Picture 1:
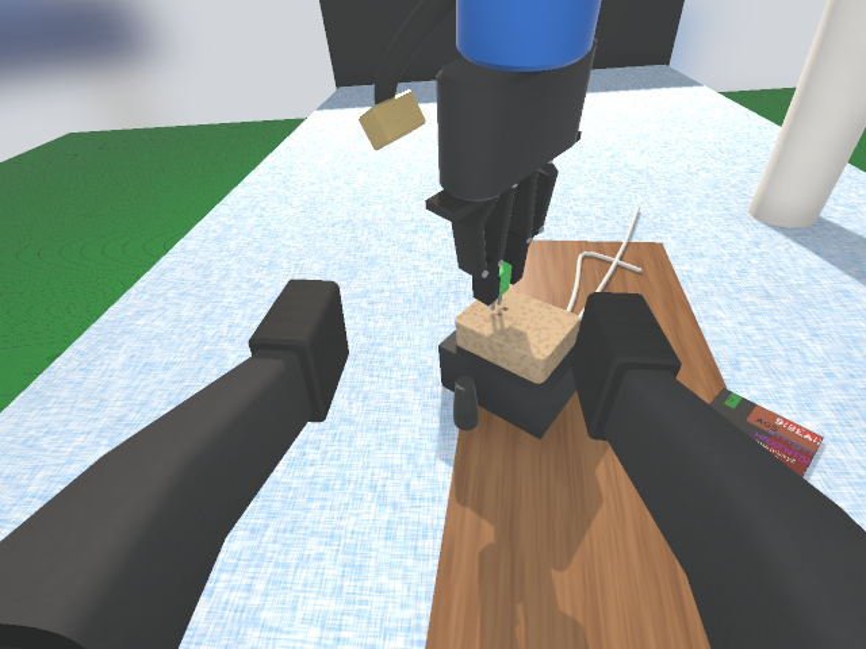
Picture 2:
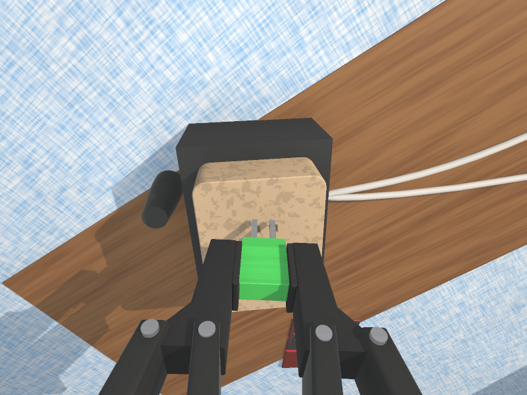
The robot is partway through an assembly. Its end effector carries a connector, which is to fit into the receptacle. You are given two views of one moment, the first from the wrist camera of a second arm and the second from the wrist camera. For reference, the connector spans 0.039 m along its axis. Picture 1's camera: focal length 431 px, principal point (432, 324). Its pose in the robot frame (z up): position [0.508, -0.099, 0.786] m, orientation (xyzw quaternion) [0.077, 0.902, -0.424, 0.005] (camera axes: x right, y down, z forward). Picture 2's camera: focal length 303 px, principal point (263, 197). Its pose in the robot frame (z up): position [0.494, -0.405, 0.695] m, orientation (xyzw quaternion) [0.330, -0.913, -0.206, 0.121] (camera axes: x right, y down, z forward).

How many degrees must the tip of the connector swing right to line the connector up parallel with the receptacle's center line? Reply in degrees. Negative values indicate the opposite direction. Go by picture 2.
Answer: -6
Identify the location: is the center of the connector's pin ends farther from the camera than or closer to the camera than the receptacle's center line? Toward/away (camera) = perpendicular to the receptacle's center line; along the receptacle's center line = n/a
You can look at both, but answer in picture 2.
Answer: closer
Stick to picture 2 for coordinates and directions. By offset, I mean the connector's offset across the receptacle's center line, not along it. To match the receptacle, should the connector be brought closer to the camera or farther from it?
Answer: Farther
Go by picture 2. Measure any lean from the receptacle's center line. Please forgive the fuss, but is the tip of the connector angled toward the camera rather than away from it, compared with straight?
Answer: Yes
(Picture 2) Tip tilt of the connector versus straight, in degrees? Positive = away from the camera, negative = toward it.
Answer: -6°
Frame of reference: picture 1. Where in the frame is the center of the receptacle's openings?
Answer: (502, 311)
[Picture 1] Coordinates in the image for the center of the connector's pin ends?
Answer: (495, 306)
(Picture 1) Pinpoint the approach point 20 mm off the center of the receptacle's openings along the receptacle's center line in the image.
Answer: (503, 290)
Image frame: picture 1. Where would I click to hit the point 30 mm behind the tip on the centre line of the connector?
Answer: (498, 277)
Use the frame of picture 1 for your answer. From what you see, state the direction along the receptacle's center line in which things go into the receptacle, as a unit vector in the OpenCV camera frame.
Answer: [0.07, 0.76, 0.64]
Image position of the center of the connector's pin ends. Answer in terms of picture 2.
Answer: (263, 221)
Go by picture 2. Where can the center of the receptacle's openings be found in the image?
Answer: (264, 229)
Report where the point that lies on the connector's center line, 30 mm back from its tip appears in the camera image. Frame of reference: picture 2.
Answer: (263, 272)
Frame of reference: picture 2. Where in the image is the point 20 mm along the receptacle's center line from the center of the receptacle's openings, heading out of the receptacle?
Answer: (268, 256)
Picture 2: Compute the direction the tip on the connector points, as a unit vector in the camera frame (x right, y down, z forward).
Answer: [0.00, -0.56, 0.83]
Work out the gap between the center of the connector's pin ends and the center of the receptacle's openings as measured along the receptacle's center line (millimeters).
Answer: 2.5 mm
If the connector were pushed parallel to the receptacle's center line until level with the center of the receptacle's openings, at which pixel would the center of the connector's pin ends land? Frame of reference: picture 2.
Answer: (263, 218)
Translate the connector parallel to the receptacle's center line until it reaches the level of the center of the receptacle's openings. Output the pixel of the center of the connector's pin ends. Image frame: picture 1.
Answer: (495, 309)
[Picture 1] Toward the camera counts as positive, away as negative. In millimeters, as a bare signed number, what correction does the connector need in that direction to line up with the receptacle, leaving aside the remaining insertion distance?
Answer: 2.7
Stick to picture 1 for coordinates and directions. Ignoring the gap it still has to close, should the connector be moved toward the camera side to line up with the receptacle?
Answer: Yes
